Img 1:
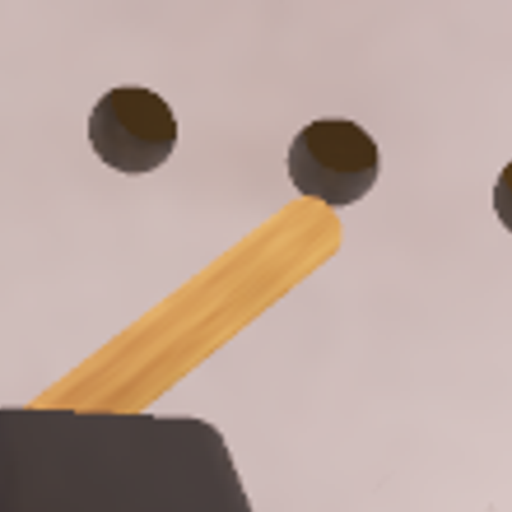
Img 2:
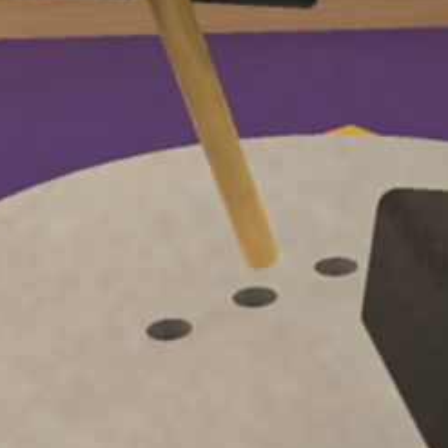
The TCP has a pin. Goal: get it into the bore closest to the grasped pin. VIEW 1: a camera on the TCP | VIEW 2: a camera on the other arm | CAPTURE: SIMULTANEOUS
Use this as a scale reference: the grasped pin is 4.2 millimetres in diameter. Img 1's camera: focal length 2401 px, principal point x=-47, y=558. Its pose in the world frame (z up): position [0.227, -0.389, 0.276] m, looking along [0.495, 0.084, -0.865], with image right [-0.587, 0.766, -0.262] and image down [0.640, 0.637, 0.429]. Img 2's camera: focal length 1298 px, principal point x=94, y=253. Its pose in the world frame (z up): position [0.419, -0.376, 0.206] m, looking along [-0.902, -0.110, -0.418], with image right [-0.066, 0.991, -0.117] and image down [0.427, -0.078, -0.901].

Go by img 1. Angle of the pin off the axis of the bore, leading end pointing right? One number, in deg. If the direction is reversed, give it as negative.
17

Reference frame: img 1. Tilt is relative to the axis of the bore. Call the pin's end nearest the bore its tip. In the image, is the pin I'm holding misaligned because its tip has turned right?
Yes

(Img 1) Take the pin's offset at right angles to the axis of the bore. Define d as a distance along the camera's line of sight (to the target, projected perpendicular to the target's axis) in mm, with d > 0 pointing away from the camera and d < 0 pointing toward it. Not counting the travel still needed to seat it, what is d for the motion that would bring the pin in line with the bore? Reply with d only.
-2

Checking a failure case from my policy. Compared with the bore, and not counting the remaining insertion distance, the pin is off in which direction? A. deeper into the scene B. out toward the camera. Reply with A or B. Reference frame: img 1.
A

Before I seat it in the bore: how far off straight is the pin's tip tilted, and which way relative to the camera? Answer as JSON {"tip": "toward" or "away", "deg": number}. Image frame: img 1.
{"tip": "toward", "deg": 15}

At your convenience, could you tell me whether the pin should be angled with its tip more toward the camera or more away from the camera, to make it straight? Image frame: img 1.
Away

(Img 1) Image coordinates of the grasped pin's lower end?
x=315, y=226

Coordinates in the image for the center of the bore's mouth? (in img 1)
x=333, y=162

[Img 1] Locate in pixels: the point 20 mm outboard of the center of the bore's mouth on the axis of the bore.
x=287, y=266

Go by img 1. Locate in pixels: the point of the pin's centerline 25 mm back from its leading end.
x=87, y=405

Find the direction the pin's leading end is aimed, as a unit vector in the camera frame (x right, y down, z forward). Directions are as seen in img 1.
[0.59, -0.48, 0.65]

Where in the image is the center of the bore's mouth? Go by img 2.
x=255, y=297

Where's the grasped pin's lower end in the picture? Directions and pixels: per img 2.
x=262, y=258

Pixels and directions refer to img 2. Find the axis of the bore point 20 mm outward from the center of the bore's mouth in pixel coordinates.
x=244, y=149

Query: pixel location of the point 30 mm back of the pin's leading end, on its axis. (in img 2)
x=194, y=71

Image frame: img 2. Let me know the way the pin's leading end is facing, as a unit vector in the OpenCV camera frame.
[0.33, 0.68, 0.66]

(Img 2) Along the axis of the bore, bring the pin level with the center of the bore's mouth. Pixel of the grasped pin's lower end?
x=265, y=303

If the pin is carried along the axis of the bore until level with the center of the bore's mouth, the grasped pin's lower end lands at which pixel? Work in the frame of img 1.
x=328, y=195
